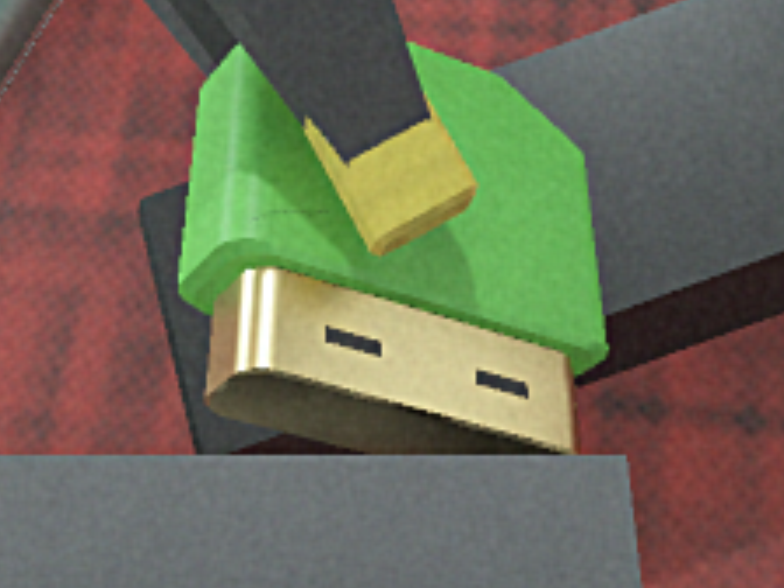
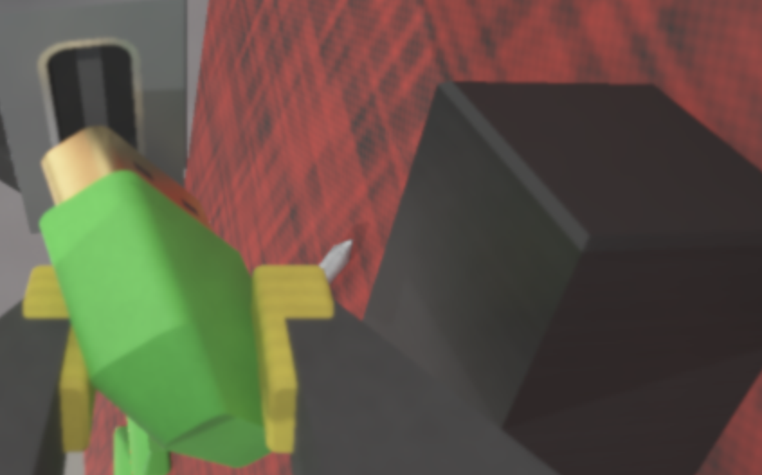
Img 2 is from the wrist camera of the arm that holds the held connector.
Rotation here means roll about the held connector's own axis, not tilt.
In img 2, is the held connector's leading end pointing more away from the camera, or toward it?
Away

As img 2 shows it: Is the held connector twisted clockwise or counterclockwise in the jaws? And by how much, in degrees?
Counterclockwise, 27°
